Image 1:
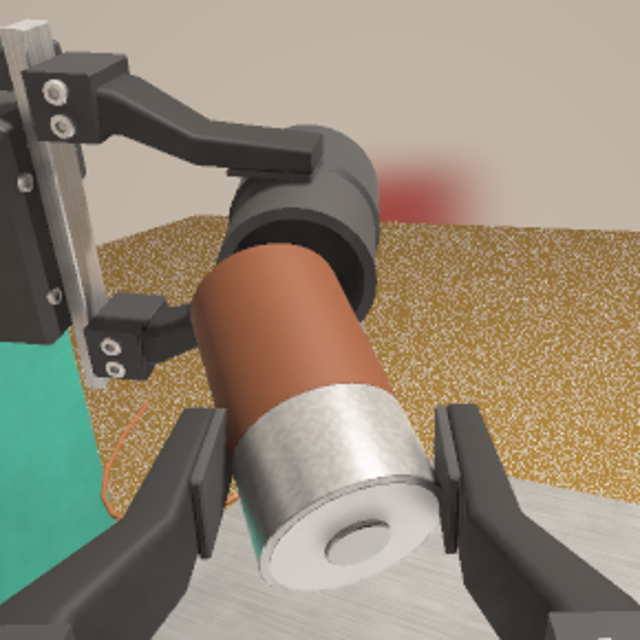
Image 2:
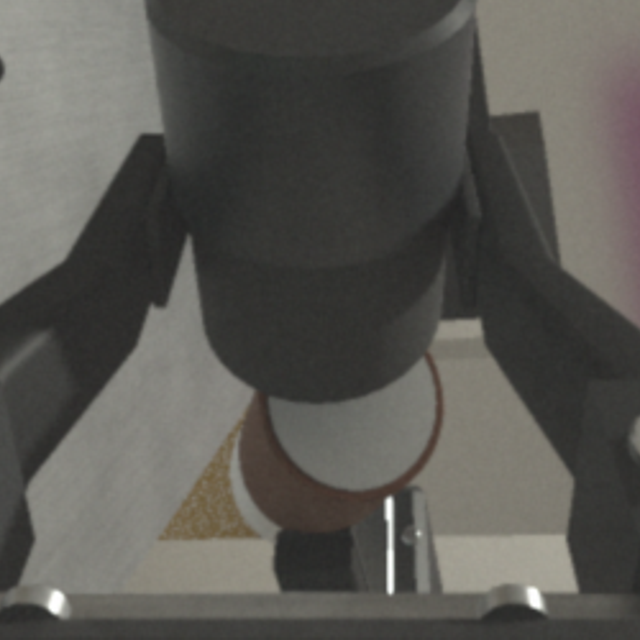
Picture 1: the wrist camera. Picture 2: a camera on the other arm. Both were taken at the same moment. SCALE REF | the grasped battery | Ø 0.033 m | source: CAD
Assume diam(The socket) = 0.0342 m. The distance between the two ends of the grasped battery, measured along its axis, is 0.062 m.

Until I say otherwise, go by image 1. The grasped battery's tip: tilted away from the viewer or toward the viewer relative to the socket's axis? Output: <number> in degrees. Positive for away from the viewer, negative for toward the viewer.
-8
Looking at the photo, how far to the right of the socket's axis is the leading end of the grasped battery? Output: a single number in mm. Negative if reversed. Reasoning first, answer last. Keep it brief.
Tip at (265, 302), socket at (296, 282)
Gap along the axis ≈ 18.9 mm
Pushed straight in, it lands at (274, 263)
Its miss has a component of 25.0 px to the left
Scale that way ≈ 4.1 px/mm
Offset = 25.0 / 4.1 = 6.1 mm
Answer: -6.1
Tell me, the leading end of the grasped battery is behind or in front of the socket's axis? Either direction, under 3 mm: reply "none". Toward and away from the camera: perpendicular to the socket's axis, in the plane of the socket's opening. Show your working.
Image 1: tip at (265, 302), socket at (296, 282)
Image 2: tip at (353, 394), socket at (322, 296)
Let g be the gap along the axis, d the offset away from image 1's camera, and s the offset to the right in image 1
s ≈ -6.1 mm
In image 1 it looks 5.6 mm out along the axis: 0.49 g + 0.87 d + 0.03 s = 5.6
In image 2 it looks 16.5 mm out along the axis: 0.66 g + 0.11 d - 0.75 s = 16.5
Solving: g = 18.7 mm, d = -3.9 mm
Answer: In front
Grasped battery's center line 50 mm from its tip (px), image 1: (336, 485)
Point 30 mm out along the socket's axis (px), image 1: (285, 350)
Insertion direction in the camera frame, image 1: [-0.03, -0.53, 0.85]
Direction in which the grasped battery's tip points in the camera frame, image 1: [-0.36, -0.66, 0.66]
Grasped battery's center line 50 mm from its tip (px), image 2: (309, 456)
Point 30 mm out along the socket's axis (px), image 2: (325, 407)
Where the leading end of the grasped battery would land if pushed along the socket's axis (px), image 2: (353, 321)
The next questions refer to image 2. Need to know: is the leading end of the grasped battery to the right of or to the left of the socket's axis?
Right
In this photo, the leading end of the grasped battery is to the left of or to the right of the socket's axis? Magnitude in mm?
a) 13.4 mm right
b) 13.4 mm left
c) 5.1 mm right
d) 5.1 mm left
c
